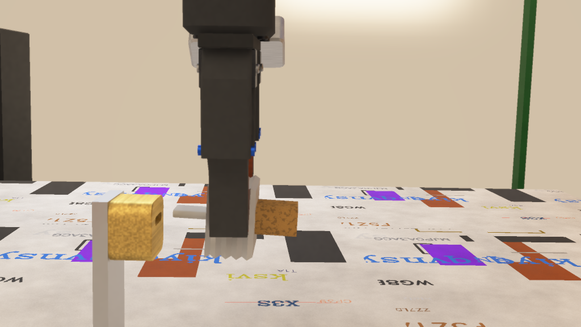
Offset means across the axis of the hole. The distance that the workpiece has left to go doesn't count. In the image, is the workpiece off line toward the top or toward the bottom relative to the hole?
Toward the top
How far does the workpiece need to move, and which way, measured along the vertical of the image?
4 mm toward the bottom
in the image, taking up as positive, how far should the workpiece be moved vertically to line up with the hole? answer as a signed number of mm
-4 mm
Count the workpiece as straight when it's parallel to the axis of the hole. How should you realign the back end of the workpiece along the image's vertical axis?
Tilt it up
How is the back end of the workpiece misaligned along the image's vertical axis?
Tilted down
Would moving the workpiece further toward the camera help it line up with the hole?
Yes
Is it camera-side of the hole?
No.
